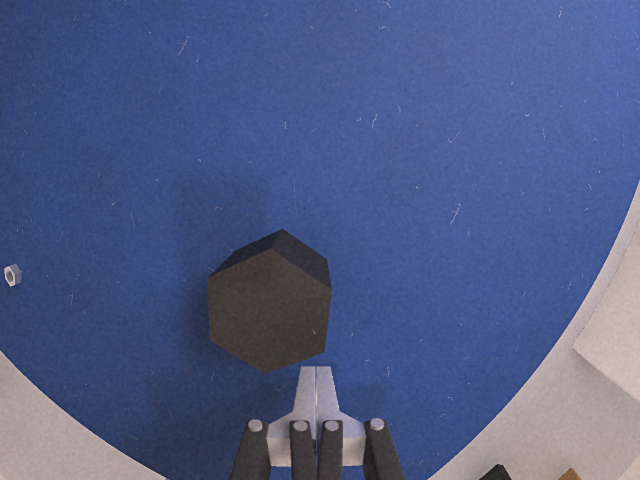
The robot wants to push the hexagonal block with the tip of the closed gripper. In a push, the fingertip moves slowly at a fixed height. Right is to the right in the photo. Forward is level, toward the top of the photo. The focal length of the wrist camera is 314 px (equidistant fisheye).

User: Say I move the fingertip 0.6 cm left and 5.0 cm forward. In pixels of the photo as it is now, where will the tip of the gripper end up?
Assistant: (300, 276)

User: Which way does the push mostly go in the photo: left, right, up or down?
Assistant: up

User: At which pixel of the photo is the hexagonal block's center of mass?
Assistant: (273, 296)

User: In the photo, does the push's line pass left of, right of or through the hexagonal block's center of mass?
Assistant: Right of it

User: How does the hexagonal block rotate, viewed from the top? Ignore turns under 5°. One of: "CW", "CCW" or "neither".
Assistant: CCW
